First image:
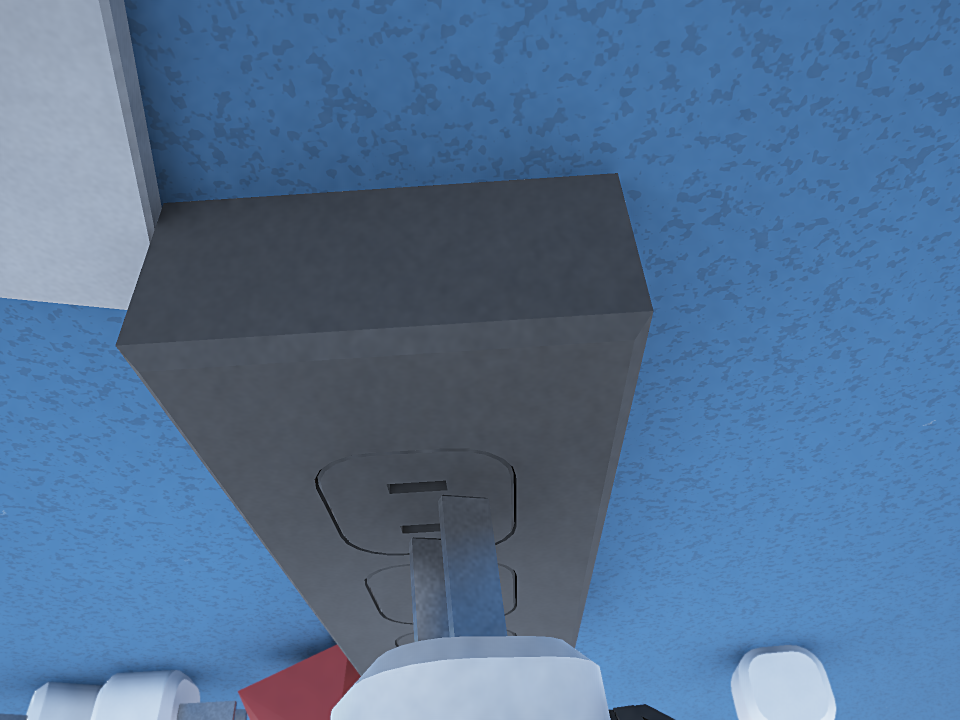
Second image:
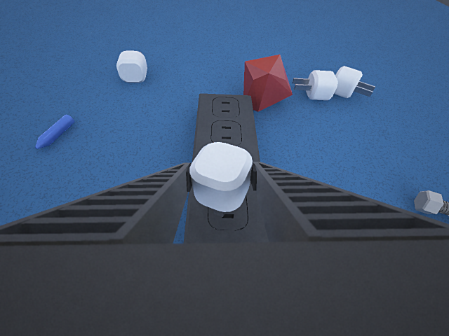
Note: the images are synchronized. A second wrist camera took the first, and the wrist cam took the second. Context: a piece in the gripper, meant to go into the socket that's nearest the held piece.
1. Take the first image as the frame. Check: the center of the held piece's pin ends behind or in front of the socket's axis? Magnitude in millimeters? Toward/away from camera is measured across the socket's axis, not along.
1 mm in front
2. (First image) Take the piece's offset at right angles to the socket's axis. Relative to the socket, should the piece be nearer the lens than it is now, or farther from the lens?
Farther
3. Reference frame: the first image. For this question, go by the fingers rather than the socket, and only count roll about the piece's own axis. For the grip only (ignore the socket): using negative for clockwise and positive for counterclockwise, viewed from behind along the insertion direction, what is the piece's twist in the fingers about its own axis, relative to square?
-24°
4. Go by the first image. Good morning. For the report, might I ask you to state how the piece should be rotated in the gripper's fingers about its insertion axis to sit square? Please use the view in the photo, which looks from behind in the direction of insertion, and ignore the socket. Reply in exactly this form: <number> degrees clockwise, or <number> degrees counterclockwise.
24 degrees counterclockwise
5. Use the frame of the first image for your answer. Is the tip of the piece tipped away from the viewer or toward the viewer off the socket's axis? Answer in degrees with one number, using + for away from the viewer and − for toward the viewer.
0
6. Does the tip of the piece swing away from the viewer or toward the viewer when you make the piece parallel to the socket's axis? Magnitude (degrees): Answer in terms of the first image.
0°
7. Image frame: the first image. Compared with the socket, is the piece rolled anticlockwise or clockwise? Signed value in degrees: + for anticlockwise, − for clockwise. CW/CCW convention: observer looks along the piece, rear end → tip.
-24
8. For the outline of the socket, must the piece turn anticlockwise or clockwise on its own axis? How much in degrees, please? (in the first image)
24° anticlockwise
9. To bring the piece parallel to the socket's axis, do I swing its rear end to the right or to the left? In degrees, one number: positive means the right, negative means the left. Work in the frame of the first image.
-4
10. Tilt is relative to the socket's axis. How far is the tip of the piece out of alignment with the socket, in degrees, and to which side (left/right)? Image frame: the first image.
4 degrees, left
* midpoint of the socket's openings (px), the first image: [422, 508]
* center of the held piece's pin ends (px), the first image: [446, 519]
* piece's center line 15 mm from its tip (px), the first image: [457, 635]
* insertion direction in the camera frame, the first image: [-0.05, -0.80, 0.60]
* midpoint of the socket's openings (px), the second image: [227, 207]
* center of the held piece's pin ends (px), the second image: [222, 206]
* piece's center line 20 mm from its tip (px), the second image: [222, 188]
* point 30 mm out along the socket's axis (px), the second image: [231, 179]
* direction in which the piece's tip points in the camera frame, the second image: [0.01, 0.63, 0.77]
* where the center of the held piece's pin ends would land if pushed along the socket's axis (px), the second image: [222, 207]
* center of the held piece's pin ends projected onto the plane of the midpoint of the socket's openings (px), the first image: [446, 505]
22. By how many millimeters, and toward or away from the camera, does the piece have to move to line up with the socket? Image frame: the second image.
1 mm away from the camera.
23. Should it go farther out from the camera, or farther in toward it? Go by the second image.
Farther out from the camera, 1 mm.
